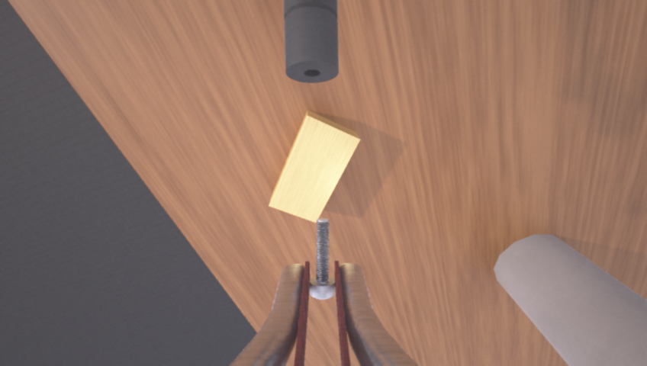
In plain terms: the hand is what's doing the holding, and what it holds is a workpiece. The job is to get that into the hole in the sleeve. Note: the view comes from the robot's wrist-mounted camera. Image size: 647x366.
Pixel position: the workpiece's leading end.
[323, 219]
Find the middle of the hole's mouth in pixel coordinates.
[312, 73]
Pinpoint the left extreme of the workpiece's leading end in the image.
[316, 219]
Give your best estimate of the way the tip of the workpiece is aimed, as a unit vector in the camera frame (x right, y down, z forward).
[0.01, -1.00, -0.04]
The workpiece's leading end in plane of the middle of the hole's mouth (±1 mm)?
No
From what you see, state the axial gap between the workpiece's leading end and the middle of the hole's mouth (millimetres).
43 mm
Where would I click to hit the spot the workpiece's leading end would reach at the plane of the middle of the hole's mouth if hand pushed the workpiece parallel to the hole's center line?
[319, 72]
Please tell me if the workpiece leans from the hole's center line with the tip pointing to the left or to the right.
Right
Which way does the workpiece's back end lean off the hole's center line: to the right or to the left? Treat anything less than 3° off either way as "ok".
ok
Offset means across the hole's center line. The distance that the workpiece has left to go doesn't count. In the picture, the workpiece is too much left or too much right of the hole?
Too much right
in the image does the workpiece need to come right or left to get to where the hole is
left
